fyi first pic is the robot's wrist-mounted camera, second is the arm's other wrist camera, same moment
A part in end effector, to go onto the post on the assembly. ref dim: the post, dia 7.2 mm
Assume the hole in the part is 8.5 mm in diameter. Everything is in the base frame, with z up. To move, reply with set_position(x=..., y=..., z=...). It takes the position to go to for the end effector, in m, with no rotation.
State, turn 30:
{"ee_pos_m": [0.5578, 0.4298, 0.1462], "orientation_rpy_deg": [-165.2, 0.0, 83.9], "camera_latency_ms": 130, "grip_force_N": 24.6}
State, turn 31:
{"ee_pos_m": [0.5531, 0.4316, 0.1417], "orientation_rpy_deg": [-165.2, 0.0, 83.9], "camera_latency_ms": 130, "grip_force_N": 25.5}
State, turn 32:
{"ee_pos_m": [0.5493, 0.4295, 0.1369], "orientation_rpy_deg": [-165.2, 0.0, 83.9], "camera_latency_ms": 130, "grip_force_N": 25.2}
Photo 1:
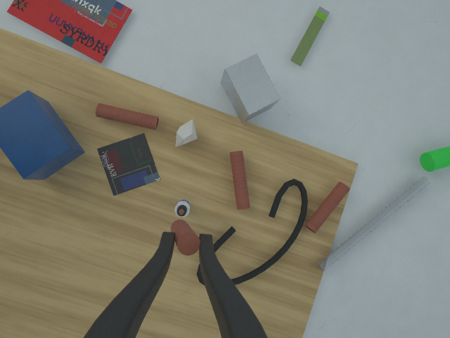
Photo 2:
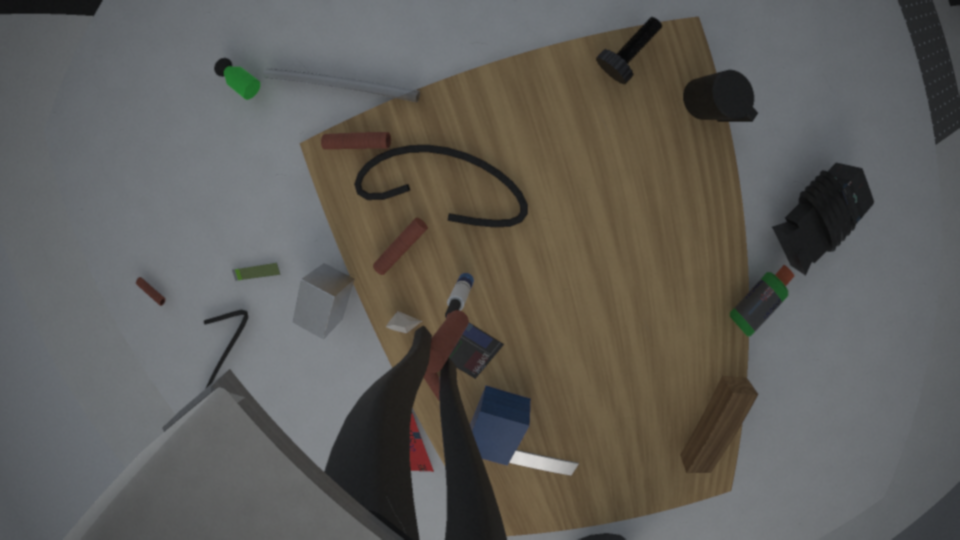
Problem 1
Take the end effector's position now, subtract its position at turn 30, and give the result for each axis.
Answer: [-0.0085, -0.0003, -0.0093]

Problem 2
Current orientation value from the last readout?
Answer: [-165.2, 0.0, 83.9]

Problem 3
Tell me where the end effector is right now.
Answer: [0.5493, 0.4295, 0.1369]
